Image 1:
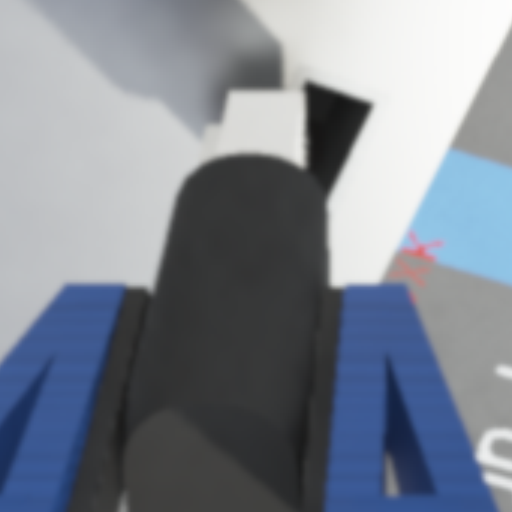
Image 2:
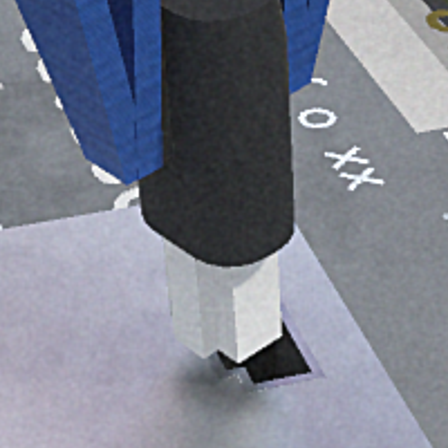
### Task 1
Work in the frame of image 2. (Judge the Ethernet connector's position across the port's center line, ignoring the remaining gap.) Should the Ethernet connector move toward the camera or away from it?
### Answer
away

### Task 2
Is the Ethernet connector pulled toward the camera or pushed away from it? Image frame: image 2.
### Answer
pulled

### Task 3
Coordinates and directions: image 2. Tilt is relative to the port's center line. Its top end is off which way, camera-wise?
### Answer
Toward the camera.

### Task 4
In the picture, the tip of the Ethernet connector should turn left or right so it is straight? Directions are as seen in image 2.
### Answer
left

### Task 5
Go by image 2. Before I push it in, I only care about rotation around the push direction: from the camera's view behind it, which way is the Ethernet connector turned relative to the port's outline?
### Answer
Counterclockwise

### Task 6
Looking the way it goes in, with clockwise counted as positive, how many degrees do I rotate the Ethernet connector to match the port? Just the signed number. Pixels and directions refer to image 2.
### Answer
+24

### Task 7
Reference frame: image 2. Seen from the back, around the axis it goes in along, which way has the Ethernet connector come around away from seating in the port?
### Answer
Counterclockwise

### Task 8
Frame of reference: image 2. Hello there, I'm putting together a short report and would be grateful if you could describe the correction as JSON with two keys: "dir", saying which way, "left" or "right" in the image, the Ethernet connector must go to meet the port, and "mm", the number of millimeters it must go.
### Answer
{"dir": "right", "mm": 4.6}

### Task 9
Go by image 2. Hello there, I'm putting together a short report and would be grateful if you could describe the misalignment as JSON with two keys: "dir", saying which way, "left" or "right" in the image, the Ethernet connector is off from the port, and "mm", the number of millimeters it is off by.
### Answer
{"dir": "left", "mm": 4.6}

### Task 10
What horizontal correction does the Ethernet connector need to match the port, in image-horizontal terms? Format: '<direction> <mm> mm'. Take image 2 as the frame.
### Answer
right 4.6 mm
